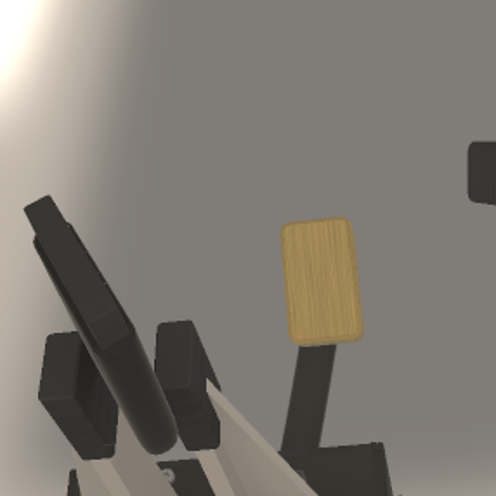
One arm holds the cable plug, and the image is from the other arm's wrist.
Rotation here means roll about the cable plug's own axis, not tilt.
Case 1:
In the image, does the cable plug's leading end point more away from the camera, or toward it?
Toward

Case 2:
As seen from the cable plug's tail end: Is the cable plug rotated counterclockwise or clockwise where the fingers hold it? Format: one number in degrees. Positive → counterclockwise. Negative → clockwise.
-31

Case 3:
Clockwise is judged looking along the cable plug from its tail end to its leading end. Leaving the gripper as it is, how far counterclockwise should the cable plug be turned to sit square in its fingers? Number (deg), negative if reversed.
31

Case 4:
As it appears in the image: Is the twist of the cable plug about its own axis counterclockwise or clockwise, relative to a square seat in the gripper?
Counterclockwise

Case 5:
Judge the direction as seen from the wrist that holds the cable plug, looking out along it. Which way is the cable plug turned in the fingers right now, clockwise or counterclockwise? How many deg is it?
Clockwise, 31°
